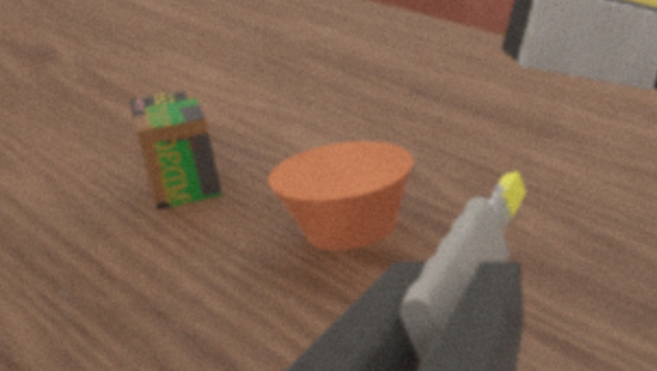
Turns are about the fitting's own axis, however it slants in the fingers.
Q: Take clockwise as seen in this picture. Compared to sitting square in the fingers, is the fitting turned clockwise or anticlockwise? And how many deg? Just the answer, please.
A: anticlockwise, 17 deg
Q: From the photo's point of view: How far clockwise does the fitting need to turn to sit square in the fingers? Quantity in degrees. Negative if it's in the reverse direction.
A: 17
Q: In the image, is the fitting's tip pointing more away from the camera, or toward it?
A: away
